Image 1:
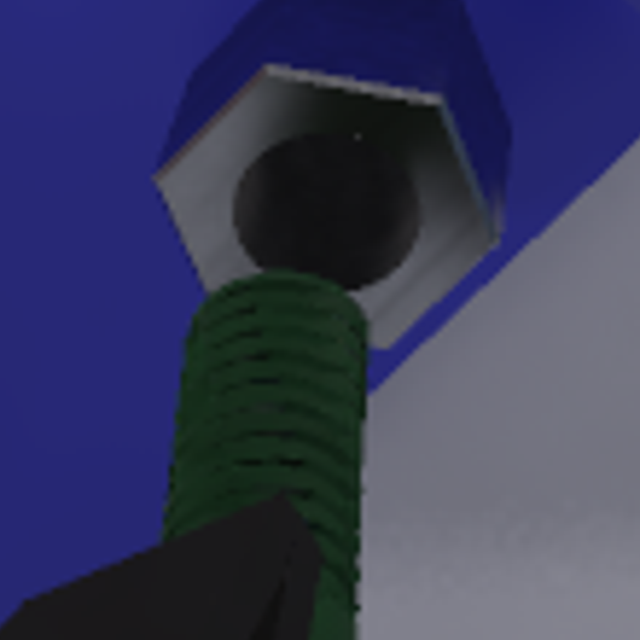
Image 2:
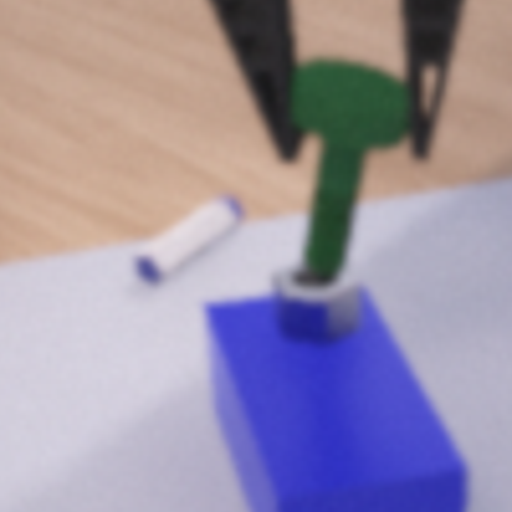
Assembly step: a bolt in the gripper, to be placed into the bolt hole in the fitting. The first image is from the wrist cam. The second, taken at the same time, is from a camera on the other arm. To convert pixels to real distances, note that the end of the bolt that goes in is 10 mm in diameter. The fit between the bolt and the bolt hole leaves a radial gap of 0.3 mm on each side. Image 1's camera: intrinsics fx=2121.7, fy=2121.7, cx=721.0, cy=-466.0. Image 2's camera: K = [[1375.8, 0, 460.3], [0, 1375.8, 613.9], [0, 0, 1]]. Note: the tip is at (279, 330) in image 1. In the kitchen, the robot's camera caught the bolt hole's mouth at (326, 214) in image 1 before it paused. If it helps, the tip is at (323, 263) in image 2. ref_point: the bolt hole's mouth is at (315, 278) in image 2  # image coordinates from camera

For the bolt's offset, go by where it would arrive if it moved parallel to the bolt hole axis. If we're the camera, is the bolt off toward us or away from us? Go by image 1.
away from us
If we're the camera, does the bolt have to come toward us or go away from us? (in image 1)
toward us
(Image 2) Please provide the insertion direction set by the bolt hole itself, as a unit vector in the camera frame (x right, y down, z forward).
[-0.03, 0.76, 0.65]
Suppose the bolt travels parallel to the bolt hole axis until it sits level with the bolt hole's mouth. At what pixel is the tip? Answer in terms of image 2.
(324, 285)
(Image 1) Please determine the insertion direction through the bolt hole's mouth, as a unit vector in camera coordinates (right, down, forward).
[-0.03, -0.31, 0.95]
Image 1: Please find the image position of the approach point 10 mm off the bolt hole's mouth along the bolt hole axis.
(299, 332)
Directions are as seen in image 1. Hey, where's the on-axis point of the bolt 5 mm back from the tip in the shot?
(272, 406)
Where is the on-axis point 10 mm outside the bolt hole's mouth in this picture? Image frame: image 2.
(313, 235)
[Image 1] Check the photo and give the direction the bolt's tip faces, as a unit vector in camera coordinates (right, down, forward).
[-0.11, -0.48, 0.87]
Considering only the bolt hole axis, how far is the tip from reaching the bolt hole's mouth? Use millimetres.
5 mm
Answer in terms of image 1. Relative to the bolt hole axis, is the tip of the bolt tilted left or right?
Left
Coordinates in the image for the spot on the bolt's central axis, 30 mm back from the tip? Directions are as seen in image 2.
(347, 129)
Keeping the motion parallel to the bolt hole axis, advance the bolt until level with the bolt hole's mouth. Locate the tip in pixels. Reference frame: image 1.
(294, 269)
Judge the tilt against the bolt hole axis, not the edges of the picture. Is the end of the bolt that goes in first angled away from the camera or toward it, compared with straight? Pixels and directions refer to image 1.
toward
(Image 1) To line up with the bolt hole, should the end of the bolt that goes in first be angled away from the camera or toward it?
away
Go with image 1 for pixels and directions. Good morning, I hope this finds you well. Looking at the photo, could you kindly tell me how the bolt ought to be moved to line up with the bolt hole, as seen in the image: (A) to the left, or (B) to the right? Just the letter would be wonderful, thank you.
B
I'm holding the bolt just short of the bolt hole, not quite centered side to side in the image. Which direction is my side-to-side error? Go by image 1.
Leftward.
